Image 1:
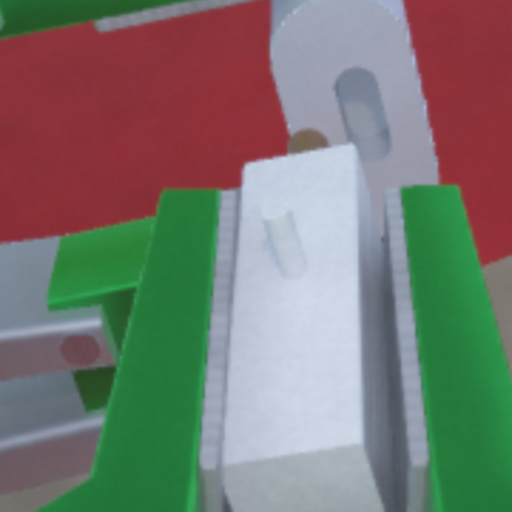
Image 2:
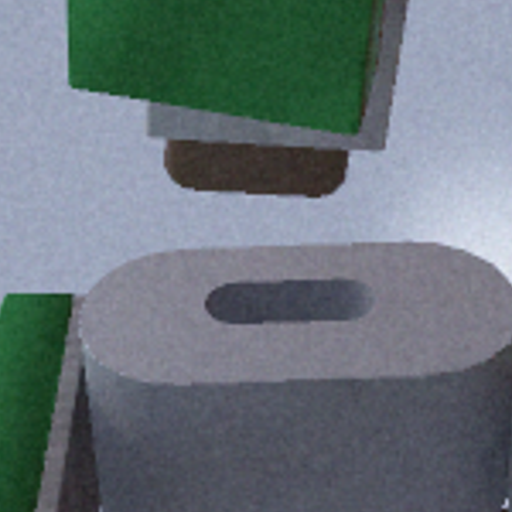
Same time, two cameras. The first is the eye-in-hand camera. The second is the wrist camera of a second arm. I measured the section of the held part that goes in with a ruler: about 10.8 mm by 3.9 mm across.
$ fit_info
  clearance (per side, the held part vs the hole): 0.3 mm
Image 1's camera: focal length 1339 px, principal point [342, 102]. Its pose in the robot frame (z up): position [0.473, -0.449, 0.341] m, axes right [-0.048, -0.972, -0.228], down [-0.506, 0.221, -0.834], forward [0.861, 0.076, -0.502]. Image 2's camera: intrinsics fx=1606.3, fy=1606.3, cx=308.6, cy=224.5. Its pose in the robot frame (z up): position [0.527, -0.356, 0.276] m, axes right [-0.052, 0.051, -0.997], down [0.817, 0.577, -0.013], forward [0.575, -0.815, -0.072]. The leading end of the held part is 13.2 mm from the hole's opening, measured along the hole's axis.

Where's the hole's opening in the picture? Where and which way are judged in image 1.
[363, 115]

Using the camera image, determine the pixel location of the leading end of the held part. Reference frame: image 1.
[316, 172]

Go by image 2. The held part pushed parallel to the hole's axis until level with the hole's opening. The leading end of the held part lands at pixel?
[261, 347]

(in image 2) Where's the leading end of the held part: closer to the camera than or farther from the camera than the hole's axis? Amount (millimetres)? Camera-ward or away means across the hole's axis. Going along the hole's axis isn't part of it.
4.8 mm closer

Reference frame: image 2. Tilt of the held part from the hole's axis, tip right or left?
Left

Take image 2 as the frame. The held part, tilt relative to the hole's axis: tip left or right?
Left

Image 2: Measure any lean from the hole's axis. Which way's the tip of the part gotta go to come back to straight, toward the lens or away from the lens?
Toward

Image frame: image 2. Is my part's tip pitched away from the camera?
Yes.

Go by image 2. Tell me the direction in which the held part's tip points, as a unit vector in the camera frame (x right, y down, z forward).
[-0.10, 0.78, 0.61]

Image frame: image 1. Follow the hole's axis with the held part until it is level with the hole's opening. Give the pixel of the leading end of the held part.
[314, 108]

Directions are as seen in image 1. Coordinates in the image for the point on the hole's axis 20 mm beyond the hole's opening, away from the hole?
[373, 217]

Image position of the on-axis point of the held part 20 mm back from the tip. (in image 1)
[314, 317]

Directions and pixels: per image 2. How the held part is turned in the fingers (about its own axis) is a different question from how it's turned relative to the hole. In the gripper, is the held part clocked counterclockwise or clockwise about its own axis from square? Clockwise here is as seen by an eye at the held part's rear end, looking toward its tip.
Counterclockwise

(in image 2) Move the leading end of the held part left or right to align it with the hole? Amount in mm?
2.0 mm right

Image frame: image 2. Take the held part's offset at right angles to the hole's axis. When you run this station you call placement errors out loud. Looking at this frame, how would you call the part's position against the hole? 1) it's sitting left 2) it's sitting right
1

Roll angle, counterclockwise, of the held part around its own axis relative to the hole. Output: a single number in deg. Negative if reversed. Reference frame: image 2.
0

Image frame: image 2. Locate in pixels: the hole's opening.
[290, 301]

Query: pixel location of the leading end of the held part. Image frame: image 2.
[254, 175]

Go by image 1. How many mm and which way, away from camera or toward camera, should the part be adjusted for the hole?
1.2 mm away from the camera.

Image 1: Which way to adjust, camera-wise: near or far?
Far.
